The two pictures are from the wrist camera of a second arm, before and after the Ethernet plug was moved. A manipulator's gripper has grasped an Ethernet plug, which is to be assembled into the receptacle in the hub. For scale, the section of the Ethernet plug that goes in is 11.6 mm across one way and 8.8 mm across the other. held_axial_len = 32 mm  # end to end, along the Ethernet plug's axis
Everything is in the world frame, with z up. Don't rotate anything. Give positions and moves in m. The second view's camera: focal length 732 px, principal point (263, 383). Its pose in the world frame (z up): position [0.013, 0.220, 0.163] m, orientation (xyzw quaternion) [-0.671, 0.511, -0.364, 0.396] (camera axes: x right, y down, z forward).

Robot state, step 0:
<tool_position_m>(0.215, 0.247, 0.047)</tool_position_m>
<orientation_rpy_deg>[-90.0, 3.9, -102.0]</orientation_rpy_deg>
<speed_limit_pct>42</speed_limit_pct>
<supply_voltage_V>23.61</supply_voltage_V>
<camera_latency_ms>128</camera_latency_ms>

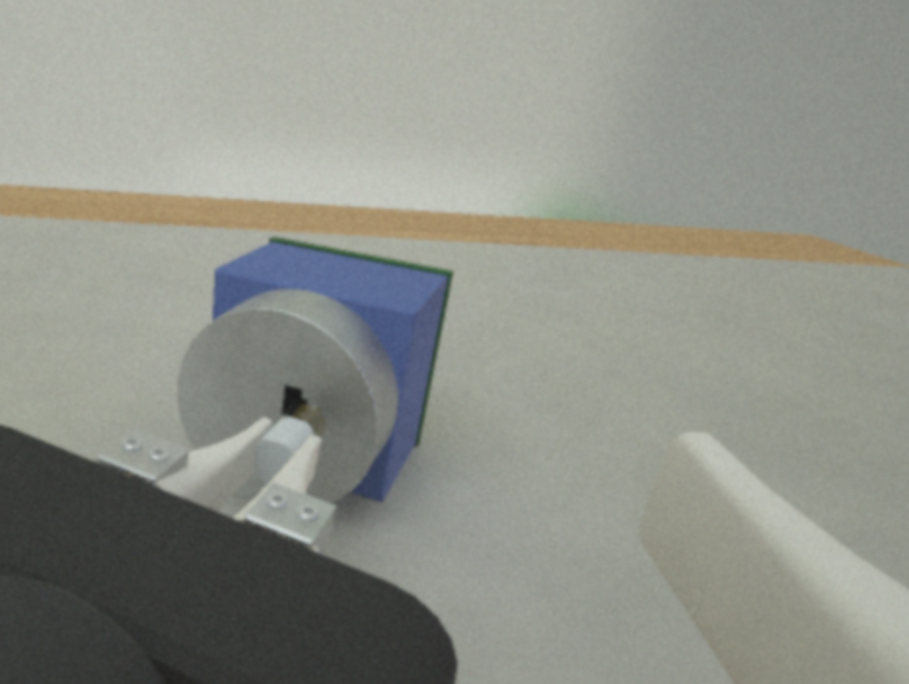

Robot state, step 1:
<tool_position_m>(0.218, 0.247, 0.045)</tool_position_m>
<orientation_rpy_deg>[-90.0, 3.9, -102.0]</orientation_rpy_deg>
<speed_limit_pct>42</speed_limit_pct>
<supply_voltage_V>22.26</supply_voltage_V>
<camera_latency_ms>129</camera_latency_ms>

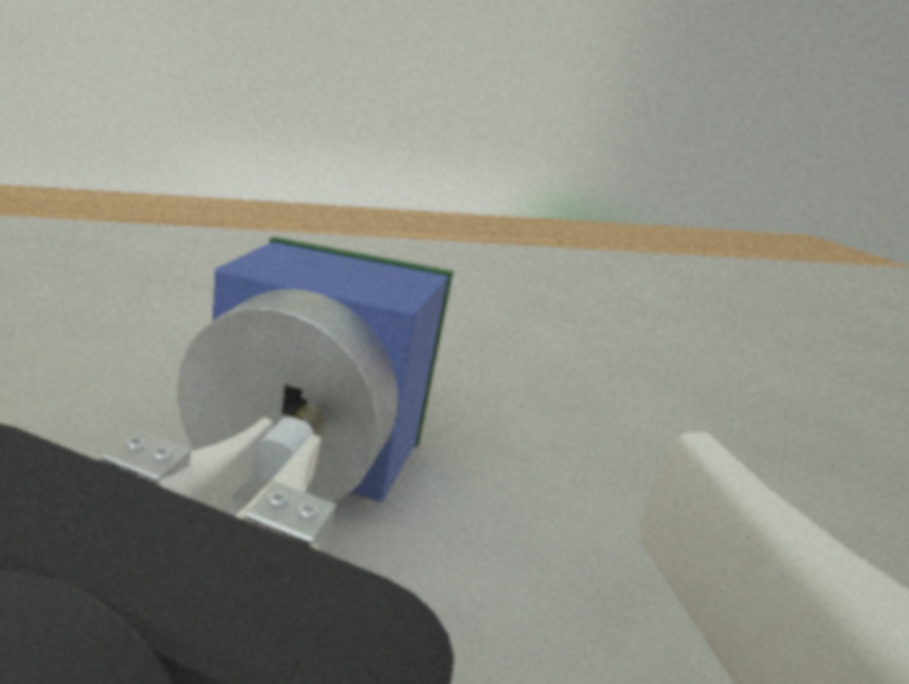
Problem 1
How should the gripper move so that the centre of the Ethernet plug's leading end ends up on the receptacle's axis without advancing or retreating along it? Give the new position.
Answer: (0.220, 0.256, 0.048)
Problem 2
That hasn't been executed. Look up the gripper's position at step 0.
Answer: (0.215, 0.247, 0.047)
